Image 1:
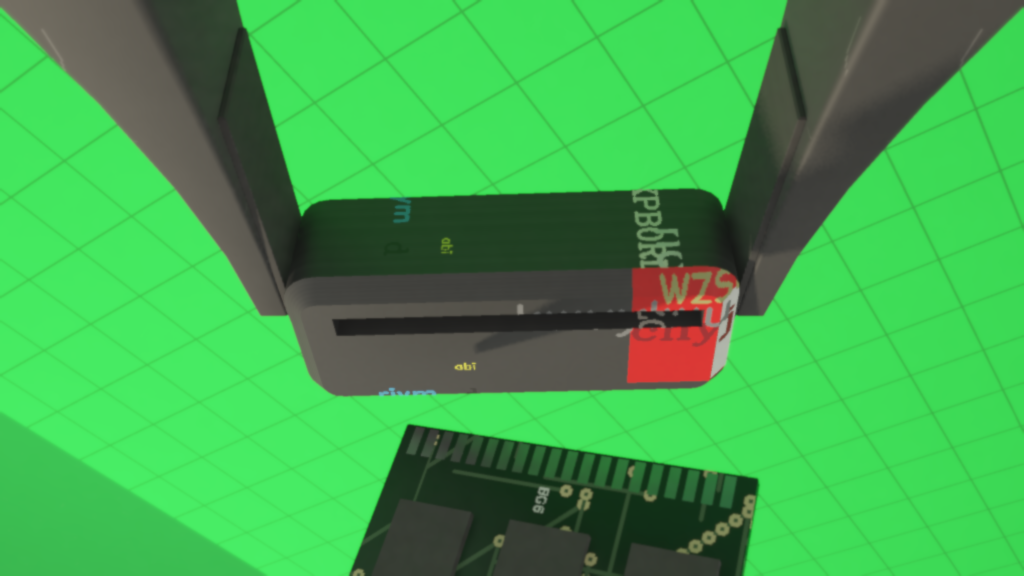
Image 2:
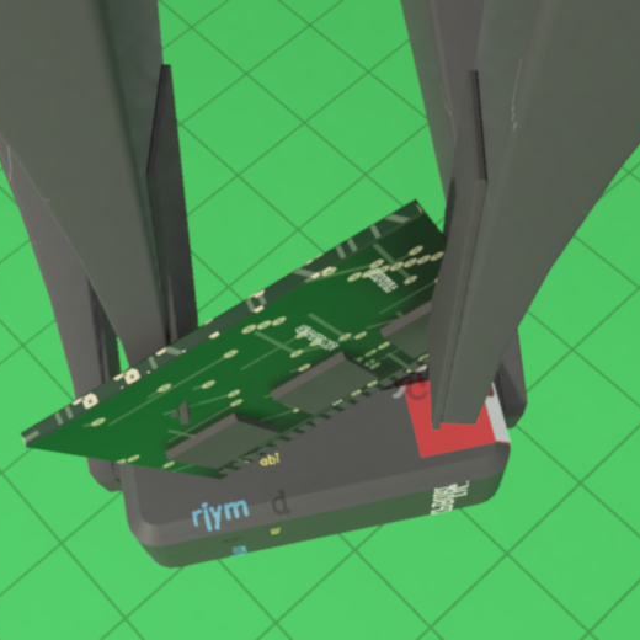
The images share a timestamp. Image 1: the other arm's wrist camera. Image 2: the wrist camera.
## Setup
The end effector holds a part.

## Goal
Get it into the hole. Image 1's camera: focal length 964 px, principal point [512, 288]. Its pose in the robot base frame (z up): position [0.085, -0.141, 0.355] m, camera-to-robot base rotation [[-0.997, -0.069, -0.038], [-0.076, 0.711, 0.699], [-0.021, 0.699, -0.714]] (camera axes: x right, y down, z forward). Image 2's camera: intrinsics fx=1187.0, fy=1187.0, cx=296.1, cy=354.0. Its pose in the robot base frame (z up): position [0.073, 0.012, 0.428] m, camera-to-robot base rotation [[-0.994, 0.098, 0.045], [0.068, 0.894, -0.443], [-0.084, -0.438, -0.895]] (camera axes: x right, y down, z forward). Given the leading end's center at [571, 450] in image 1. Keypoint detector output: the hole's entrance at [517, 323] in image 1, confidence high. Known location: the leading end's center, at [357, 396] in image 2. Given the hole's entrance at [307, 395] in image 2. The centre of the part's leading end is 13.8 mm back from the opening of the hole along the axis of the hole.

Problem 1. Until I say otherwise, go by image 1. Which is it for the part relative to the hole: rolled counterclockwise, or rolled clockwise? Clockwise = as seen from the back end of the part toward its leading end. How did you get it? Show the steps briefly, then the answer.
Across its leading end, its midline runs from [411, 425] to [757, 479]
Matched to the hole, that would run from [401, 408] to [756, 497]
So it's rolled about 13° counterclockwise
=> counterclockwise
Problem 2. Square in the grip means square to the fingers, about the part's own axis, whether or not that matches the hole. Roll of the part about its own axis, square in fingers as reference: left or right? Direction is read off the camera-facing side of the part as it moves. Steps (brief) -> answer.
Across its leading end, its midline runs from [411, 425] to [757, 479]
Square in the fingers, that would run from [399, 388] to [742, 512]
So it's rolled about 28° left
=> left
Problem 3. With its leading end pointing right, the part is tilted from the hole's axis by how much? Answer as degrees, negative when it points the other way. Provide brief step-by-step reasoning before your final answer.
Leading end at [571, 450]
10 mm back along its center line: [548, 532]
If it were straight, that would be at [574, 529]
The difference has a component of 26.4 px left
At about 9.13 px/mm, that's 26.4 / 9.13 = 2.9 mm
Its back end leans asin(2.9 / 10) = 17° that way, so its leading end points right
=> 17
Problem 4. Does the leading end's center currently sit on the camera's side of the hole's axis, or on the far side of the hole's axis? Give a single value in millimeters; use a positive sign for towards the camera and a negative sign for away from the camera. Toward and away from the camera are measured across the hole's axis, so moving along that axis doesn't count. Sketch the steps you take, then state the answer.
Image 1: leading end at [571, 450], hole at [517, 323]
Image 2: leading end at [357, 396], hole at [307, 395]
Let g be the gap along the axis, d the offset away from image 1's camera, and s the offset to the right in image 1
s ≈ 6.1 mm
In image 1 it looks 14.7 mm out along the axis: 0.76 g + 0.65 d - 0.02 s = 14.7
In image 2 it looks -1.1 mm out along the axis: 0.36 g - 0.93 d + 0.05 s = -1.1
Solving: g = 13.7 mm, d = 6.8 mm
=> -6.8
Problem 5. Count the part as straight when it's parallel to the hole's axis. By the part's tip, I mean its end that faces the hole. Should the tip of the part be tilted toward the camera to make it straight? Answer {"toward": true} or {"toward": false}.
{"toward": false}
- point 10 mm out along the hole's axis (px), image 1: [517, 390]
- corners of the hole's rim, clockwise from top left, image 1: [331, 319], [704, 309], [702, 326], [336, 336]
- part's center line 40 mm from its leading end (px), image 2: [249, 344]
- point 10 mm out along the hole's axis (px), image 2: [303, 369]
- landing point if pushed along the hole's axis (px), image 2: [358, 431]
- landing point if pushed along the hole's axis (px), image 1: [567, 357]
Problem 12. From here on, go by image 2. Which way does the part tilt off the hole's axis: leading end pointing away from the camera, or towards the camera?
away
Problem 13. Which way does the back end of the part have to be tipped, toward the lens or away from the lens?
Away from the lens
